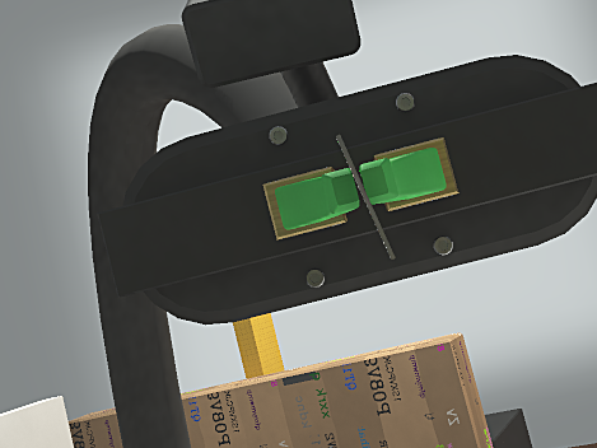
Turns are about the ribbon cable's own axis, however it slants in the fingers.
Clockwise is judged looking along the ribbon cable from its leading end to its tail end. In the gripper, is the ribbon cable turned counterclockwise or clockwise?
counterclockwise
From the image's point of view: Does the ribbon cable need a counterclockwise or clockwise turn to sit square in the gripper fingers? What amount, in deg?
10° clockwise
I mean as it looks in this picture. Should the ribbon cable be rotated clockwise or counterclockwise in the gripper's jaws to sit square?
clockwise
